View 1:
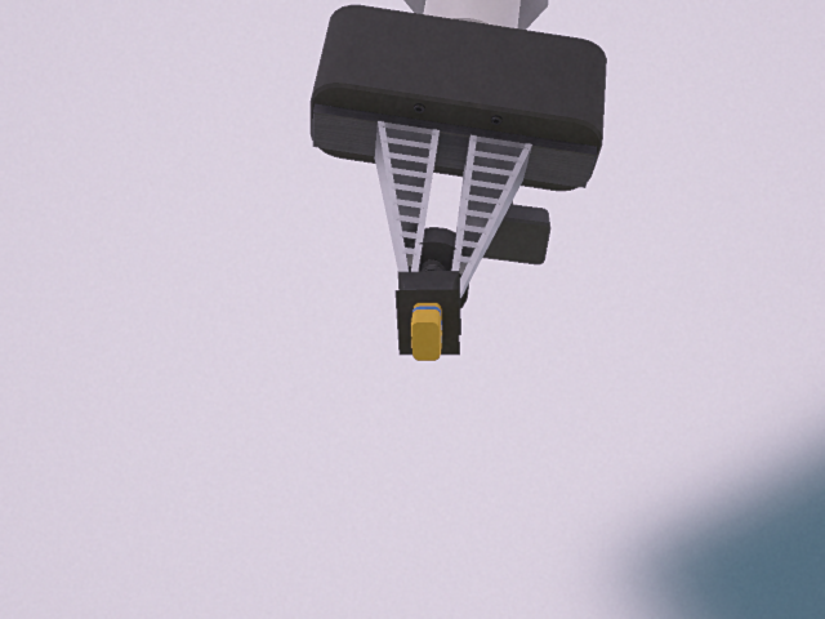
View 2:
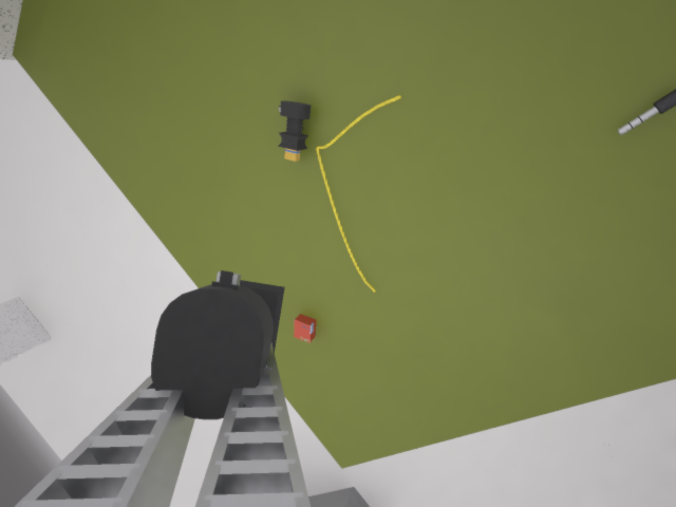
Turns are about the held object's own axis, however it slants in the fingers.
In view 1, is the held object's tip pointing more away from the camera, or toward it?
Toward
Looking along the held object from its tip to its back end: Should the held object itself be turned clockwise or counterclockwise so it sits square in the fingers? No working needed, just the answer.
Clockwise
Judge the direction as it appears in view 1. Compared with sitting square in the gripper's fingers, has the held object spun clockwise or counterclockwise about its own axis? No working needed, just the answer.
Counterclockwise
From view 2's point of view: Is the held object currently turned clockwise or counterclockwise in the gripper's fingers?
Clockwise
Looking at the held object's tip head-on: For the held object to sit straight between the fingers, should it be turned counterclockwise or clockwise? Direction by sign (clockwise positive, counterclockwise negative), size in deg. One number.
10
